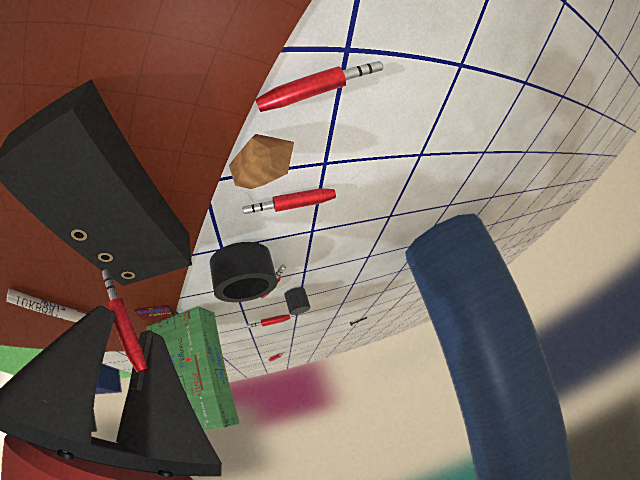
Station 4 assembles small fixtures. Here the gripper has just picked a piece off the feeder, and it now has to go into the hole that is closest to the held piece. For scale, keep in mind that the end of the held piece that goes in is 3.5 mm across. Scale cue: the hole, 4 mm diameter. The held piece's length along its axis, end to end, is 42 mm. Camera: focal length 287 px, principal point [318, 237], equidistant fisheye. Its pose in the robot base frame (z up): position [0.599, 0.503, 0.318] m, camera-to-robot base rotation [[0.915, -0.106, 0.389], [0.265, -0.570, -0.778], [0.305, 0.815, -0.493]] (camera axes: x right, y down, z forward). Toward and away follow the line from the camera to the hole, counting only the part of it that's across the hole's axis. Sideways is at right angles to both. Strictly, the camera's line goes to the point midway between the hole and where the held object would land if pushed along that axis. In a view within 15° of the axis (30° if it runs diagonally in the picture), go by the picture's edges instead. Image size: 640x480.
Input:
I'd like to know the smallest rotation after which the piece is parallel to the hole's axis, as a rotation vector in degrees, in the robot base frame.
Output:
[-8, -17, 0]
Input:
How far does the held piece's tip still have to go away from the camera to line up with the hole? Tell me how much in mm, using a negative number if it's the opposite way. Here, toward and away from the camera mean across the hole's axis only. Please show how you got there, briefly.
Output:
Tip at [105, 270], hole at [105, 257]
Gap along the axis ≈ 4.6 mm
Pushed straight in, it lands at [106, 260]
Its miss has a component of 2.9 px farther from the camera
Scale that way ≈ 1.28 px/mm
Offset = 2.9 / 1.28 = 2.3 mm
So: -2.3
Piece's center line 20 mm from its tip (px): [120, 316]
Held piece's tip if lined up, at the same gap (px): [104, 267]
